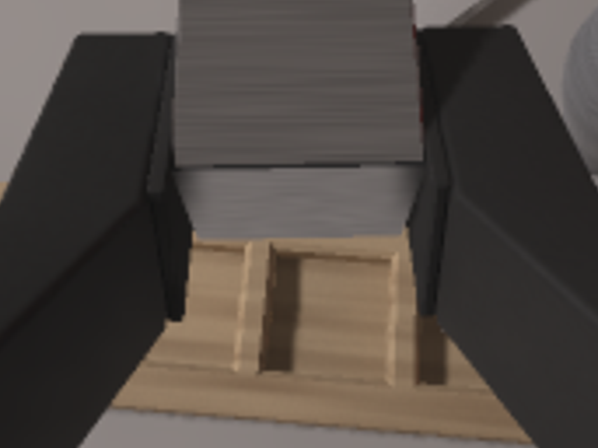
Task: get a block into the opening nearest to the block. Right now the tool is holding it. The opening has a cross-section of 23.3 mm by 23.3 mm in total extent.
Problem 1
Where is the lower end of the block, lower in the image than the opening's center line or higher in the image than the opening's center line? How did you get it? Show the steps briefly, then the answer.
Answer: Leading end at (297,144), opening at (329,312)
Gap along the axis ≈ 84.5 mm
Pushed straight in, it lands at (299,297)
Its miss has a component of 15.1 px up in the image
Scale that way ≈ 5.21 px/mm
Offset = 15.1 / 5.21 = 2.9 mm
Answer: higher
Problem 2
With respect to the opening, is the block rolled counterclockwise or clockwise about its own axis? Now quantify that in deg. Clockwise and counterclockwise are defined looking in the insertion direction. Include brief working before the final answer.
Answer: Across its leading end, its midline runs from (201,145) to (394,142)
Matched to the opening, that would run from (202,136) to (394,151)
So it's rolled about 6° counterclockwise
Answer: counterclockwise, 6 degrees
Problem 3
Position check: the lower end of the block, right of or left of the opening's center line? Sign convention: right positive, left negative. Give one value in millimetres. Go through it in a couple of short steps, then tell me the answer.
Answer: Leading end at (297,144), opening at (329,312)
Gap along the axis ≈ 84.5 mm
Pushed straight in, it lands at (299,297)
Its miss has a component of 30.0 px left
Scale that way ≈ 5.13 px/mm
Offset = 30.0 / 5.13 = 5.8 mm
Answer: -5.8
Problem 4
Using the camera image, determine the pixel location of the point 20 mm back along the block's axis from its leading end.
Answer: (296,66)
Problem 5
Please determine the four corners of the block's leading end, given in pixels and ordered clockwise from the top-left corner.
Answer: (203,59), (388,55), (400,236), (198,240)
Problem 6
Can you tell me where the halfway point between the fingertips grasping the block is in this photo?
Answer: (297,96)
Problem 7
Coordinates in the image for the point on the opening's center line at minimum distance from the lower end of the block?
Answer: (351,168)
